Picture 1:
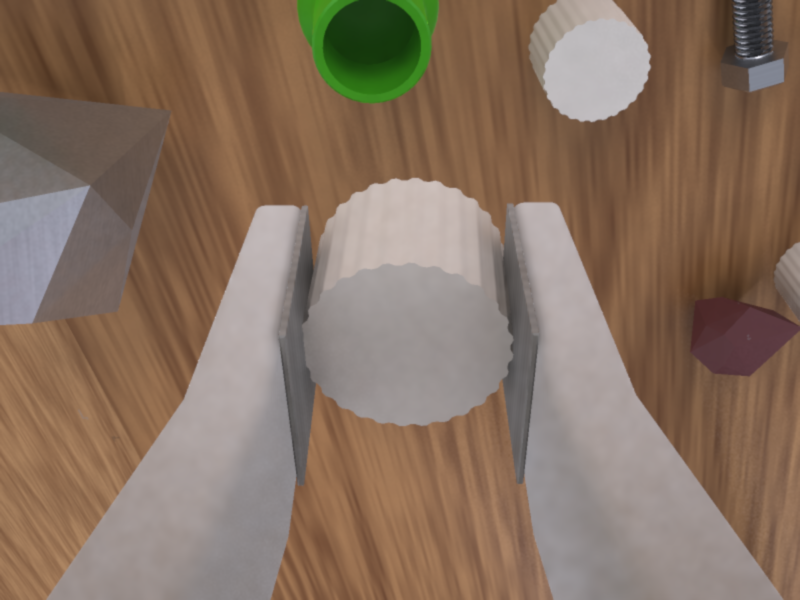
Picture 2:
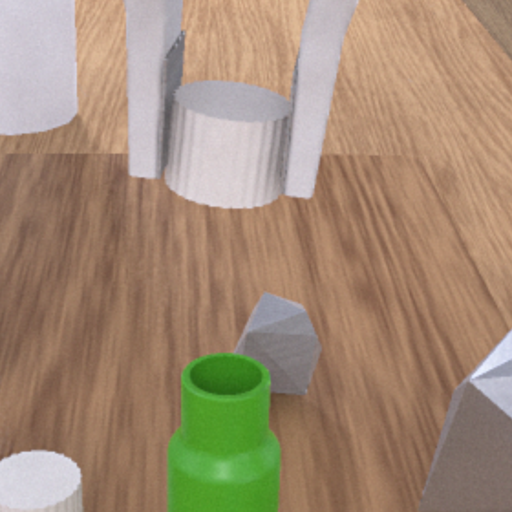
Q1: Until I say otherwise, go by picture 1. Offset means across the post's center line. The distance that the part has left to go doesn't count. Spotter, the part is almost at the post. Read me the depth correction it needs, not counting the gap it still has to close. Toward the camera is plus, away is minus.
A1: +13.4 mm

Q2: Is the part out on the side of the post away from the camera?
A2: Yes

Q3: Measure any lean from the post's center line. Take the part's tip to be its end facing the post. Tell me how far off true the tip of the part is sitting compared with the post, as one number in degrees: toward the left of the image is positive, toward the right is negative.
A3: -6°

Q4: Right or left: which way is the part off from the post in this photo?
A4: It's off to the right.

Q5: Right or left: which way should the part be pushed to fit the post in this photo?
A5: It should be pushed to the left.

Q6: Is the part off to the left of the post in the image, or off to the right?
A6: It's off to the right.
